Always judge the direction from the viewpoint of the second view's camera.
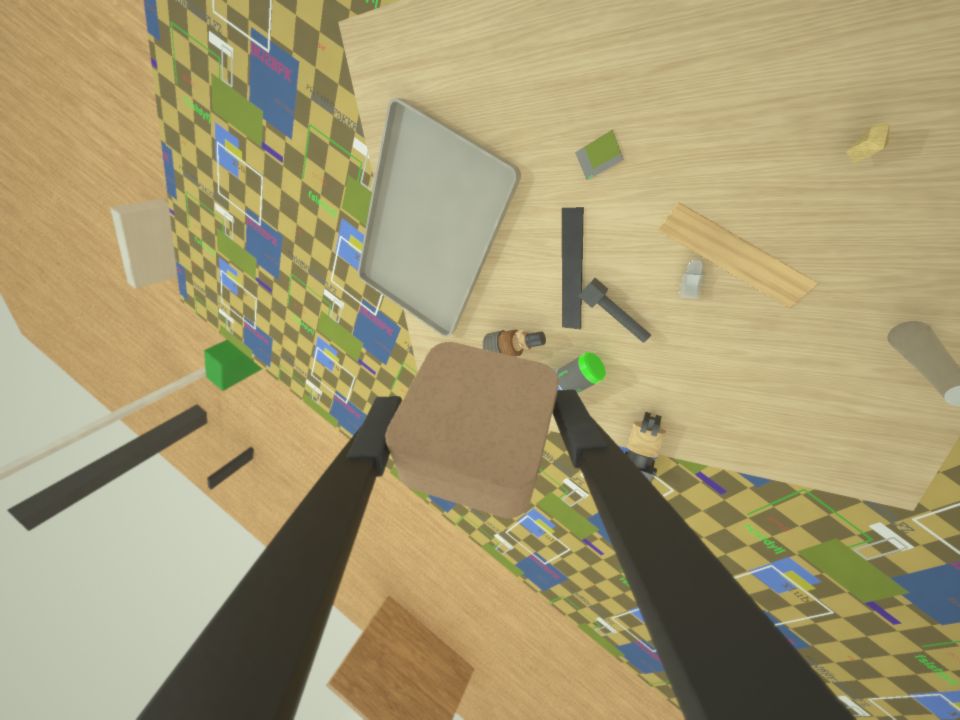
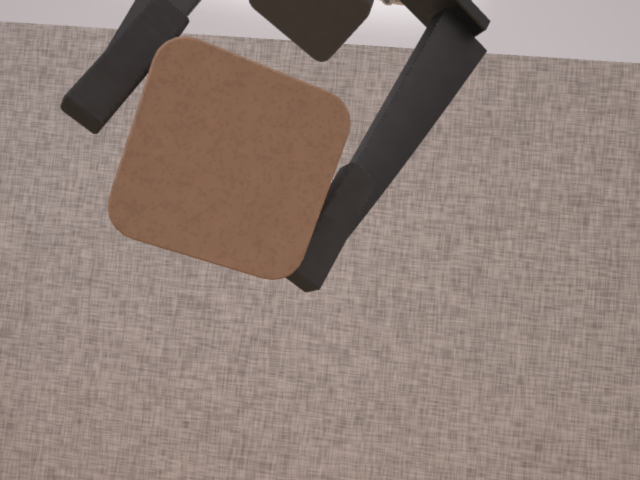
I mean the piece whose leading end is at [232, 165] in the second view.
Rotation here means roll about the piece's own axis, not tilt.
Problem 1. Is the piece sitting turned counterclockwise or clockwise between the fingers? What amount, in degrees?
19 degrees counterclockwise

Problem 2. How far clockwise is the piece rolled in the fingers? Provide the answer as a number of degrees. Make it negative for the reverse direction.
-19
